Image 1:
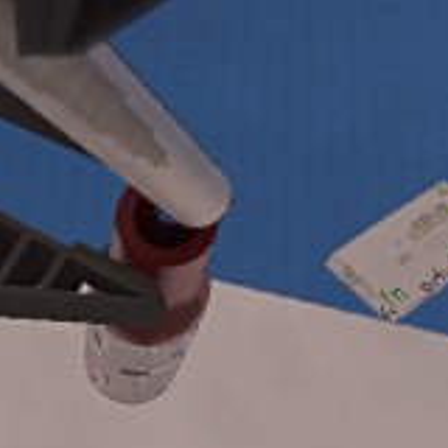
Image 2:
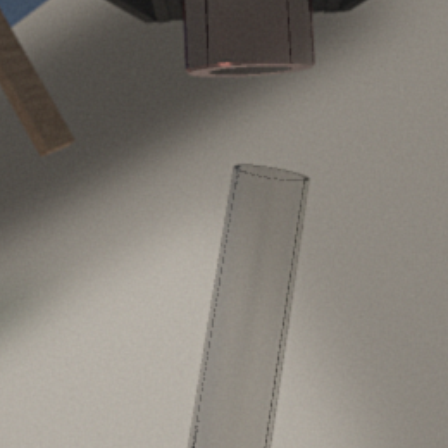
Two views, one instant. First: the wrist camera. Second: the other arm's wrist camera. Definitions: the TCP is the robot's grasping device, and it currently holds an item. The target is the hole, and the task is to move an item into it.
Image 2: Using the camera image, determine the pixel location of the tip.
[271, 173]
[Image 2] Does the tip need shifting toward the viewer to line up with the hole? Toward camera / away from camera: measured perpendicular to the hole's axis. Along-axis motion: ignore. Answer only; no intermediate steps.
yes
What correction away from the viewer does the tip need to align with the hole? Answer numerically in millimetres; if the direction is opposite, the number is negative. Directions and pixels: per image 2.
-3
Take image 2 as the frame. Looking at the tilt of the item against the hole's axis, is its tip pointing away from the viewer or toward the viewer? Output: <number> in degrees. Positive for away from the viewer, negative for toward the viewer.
10
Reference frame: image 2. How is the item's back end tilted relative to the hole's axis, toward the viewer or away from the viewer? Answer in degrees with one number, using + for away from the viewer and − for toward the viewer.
-10
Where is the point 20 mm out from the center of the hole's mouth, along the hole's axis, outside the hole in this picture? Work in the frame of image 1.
[175, 183]
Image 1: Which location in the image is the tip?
[197, 195]
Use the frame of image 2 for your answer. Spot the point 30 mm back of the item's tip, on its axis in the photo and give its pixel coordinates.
[232, 426]
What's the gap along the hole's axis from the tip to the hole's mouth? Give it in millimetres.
12 mm
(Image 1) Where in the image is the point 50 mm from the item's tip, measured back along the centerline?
[125, 127]
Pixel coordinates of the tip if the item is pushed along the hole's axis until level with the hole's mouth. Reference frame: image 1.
[190, 216]
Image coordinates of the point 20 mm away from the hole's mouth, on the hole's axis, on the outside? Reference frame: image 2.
[258, 237]
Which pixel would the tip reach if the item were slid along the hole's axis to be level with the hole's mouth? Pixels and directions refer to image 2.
[265, 72]
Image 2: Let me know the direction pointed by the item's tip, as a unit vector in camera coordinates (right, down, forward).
[0.19, -0.96, 0.20]
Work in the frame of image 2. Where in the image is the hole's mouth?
[249, 70]
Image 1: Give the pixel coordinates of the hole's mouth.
[166, 218]
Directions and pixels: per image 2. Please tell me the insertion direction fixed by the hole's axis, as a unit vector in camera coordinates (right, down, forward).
[-0.04, -1.00, 0.08]
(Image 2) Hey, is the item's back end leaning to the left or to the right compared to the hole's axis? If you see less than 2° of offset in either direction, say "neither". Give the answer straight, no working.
left
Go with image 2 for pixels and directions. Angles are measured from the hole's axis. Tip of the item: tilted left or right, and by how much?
Right by 12°
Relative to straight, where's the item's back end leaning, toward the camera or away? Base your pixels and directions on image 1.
It's leaning toward the camera.
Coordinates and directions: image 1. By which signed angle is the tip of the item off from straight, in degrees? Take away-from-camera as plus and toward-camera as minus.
+10°
